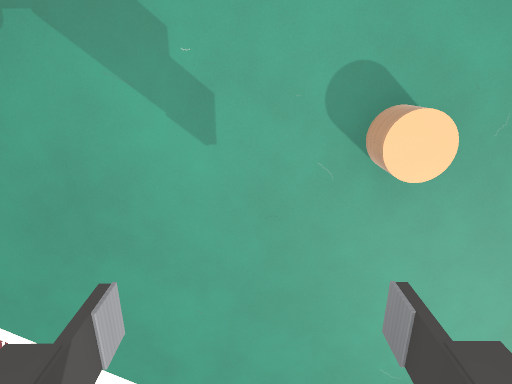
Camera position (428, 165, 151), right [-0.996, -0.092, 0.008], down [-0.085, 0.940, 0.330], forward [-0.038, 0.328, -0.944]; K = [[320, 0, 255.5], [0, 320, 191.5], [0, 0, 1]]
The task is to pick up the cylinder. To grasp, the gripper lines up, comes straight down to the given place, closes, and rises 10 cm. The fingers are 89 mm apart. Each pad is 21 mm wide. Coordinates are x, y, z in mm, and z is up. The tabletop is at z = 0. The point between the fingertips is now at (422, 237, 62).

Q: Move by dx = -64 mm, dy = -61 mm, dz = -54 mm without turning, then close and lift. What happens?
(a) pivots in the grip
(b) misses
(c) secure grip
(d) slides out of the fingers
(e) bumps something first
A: c

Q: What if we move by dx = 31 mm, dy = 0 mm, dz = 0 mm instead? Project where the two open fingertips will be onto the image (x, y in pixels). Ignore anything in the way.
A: (25, 301) and (293, 299)

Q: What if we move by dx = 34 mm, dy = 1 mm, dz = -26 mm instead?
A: (63, 261) and (280, 260)
